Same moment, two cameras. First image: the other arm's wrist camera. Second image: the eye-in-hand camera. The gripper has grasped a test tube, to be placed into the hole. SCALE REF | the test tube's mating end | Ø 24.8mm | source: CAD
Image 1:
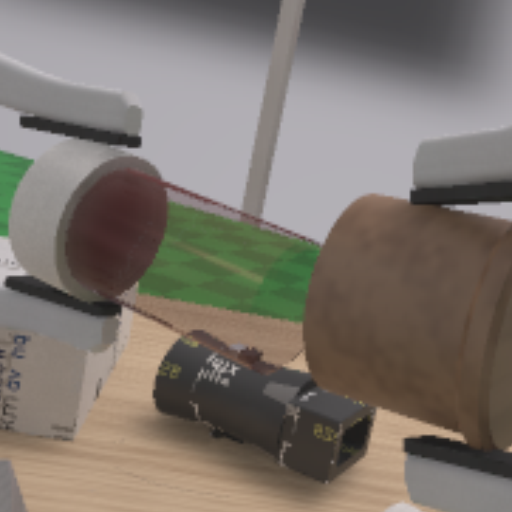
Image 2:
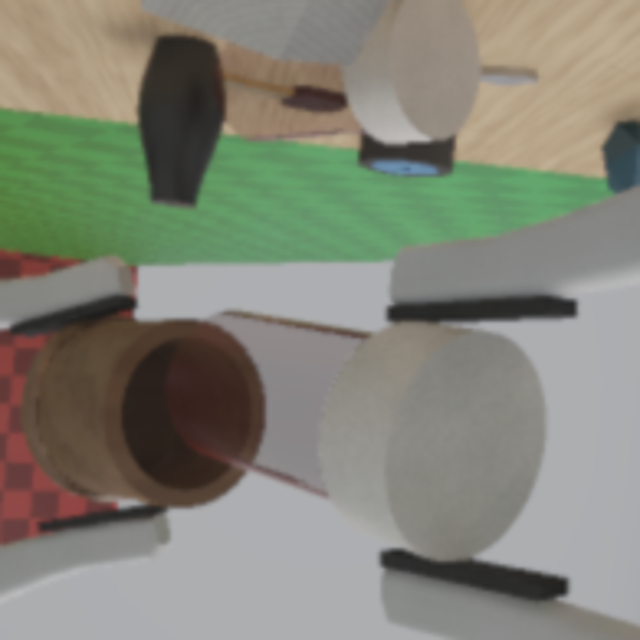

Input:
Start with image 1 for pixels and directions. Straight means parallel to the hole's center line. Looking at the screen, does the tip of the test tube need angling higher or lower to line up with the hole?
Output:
Higher
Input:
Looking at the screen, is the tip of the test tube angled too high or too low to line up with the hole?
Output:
Too low
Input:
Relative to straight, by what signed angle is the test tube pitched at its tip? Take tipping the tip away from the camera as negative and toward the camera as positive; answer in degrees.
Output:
-2°
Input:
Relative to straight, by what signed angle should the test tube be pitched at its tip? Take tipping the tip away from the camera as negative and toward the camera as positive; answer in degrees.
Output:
+2°
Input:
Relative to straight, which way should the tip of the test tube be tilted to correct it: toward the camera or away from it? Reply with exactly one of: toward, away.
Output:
toward
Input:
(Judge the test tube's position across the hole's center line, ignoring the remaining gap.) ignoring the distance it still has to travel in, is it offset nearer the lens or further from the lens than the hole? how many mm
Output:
further from the lens, 1 mm
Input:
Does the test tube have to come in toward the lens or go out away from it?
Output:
in
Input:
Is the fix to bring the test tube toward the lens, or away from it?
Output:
Toward the lens, 1 mm.
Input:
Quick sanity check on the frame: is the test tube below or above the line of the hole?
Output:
Below
